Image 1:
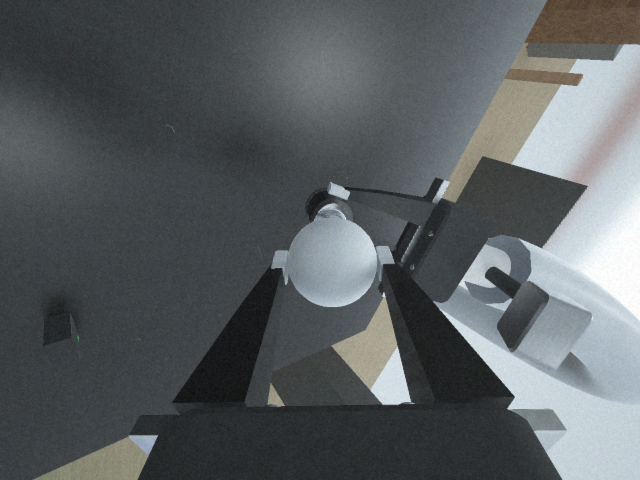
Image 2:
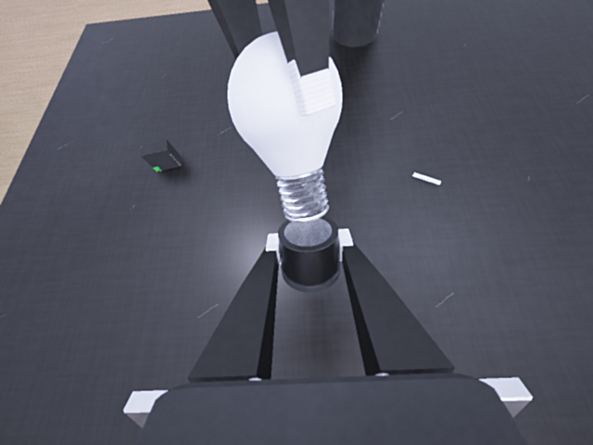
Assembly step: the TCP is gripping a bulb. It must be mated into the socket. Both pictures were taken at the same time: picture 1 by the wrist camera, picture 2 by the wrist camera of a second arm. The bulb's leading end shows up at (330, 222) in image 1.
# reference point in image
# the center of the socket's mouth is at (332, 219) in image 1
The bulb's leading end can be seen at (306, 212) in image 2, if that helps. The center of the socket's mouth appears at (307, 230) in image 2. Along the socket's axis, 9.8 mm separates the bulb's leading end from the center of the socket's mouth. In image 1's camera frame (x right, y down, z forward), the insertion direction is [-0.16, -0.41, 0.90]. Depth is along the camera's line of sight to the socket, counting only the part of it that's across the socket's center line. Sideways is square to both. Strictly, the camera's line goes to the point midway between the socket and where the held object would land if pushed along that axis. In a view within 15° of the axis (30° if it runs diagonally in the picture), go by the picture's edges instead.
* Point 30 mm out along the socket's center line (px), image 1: (341, 234)
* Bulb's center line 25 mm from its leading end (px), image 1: (330, 236)
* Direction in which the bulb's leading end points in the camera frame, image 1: [0.02, -0.46, 0.89]
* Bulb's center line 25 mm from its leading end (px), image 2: (298, 169)
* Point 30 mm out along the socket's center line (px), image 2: (304, 183)
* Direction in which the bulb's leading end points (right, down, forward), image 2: [0.19, 0.87, 0.45]
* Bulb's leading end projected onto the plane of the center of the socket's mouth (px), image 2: (307, 226)
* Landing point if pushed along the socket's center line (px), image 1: (327, 218)
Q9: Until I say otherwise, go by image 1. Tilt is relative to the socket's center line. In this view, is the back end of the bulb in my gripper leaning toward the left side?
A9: Yes
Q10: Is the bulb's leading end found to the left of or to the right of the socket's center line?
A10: Left
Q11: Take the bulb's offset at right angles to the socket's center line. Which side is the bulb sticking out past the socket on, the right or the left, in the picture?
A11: left
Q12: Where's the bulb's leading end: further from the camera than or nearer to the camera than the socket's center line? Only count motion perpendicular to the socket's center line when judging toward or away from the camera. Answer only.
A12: Nearer
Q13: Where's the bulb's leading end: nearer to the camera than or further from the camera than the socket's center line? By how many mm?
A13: 3.3 mm nearer
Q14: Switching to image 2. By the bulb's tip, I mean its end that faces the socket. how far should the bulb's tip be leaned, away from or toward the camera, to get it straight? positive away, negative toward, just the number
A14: +9°
